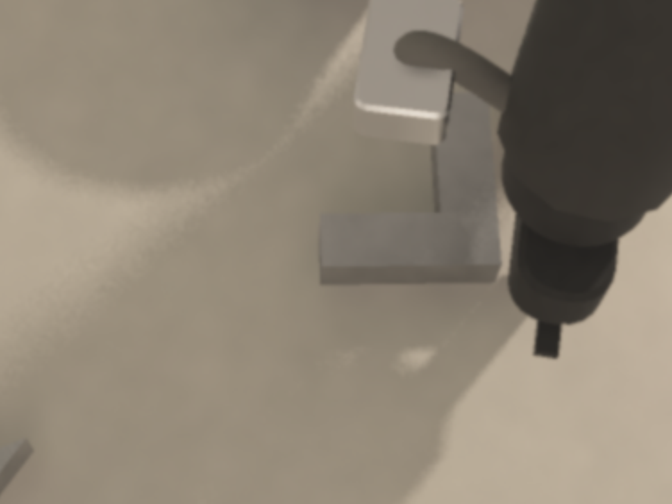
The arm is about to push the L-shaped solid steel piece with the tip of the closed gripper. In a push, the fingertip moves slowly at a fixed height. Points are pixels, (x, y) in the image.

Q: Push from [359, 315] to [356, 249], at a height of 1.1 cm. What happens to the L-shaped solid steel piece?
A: It slides, and turns clockwise by about 15° (seen from above).
